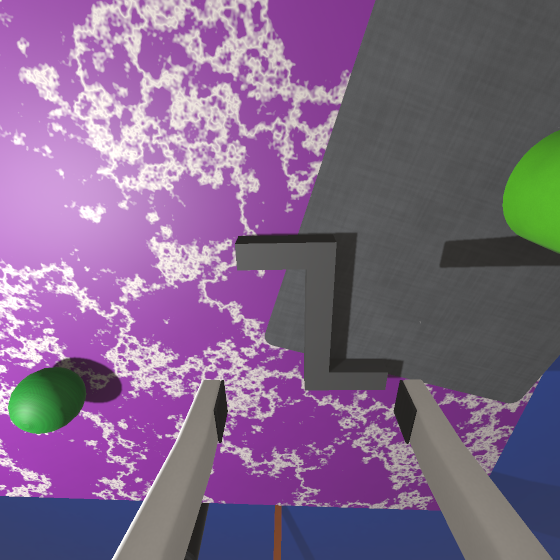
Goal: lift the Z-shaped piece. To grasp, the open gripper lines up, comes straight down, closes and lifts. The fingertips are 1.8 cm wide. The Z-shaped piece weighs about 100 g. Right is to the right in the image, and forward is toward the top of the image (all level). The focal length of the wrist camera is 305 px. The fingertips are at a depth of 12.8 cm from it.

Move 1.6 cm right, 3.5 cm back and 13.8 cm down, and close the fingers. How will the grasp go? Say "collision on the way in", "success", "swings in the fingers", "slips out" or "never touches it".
success

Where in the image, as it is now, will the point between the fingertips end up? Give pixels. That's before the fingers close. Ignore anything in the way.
(315, 303)

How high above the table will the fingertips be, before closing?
0.7 cm
